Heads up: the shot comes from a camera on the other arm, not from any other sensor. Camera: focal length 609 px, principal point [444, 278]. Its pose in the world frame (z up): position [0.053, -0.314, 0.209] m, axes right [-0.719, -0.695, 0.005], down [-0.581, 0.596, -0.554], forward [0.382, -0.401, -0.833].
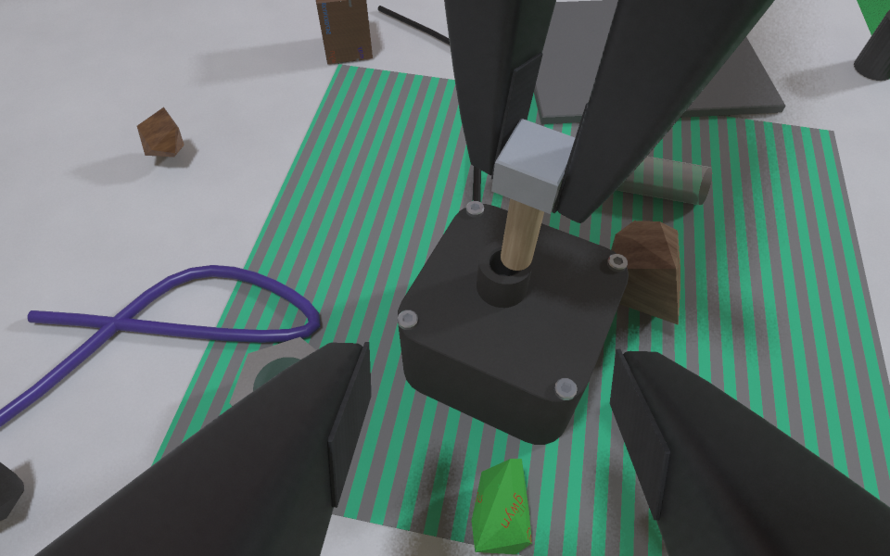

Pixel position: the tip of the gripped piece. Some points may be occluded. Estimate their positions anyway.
[516, 257]
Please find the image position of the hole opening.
[505, 261]
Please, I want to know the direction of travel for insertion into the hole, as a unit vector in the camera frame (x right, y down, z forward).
[-0.01, 0.55, 0.83]
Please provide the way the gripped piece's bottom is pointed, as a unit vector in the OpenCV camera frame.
[-0.01, 0.50, 0.87]
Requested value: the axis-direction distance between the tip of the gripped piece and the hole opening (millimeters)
4.4 mm
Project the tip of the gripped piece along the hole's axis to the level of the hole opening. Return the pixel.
[514, 266]
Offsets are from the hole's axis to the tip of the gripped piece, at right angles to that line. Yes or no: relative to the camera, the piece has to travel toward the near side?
No
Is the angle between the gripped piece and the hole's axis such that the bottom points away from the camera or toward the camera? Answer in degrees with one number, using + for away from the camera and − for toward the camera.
4
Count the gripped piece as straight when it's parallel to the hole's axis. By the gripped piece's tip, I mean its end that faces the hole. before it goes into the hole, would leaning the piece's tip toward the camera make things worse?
no
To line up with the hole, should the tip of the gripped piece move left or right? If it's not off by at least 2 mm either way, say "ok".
Left
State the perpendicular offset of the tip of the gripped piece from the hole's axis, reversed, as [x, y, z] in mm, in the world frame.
[3.1, 0.7, 0.0]
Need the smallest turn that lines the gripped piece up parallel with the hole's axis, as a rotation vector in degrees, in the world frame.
[2, 3, 0]
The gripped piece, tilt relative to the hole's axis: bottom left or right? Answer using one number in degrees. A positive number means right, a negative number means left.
-1
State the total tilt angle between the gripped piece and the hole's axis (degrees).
4°
